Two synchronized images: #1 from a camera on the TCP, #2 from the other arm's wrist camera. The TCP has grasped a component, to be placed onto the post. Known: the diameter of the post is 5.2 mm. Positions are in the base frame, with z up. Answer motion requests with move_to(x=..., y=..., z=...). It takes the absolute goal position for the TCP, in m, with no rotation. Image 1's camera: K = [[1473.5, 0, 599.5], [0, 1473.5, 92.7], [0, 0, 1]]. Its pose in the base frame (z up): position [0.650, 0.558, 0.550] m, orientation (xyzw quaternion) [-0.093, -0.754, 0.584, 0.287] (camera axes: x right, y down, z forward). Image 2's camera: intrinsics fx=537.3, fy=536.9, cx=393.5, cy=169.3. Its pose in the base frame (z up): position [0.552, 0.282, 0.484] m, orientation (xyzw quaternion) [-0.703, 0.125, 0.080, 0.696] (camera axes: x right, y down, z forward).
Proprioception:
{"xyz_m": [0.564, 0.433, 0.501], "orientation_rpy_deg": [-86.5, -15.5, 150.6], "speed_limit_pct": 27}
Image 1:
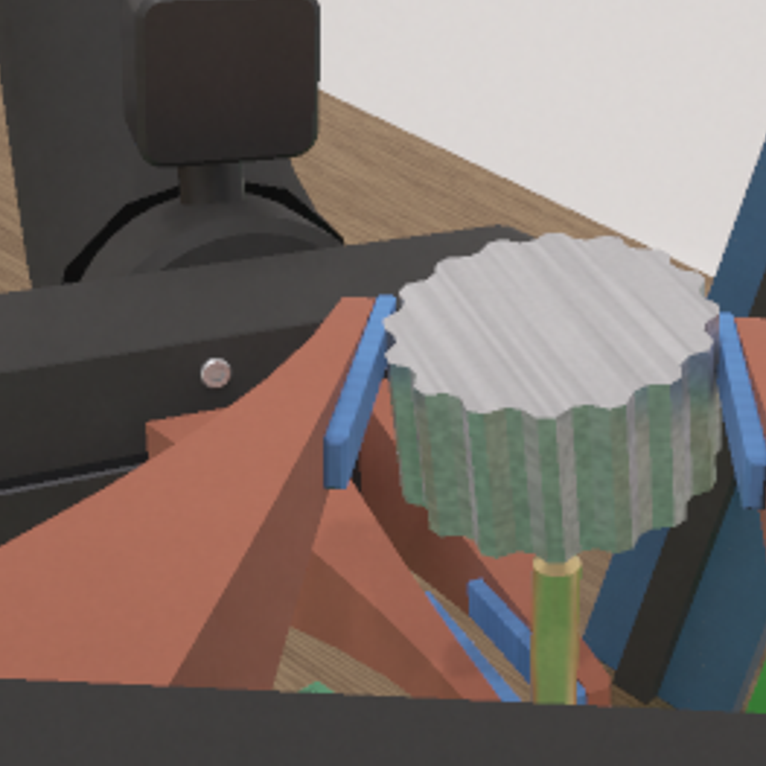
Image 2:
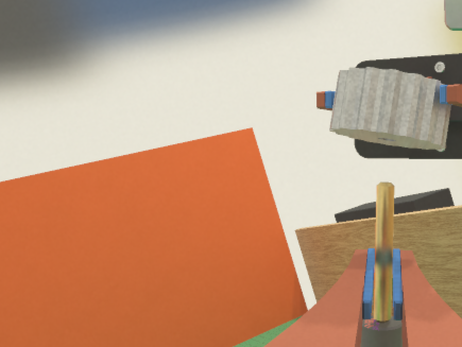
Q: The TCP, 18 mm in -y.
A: move_to(x=0.564, y=0.415, z=0.501)
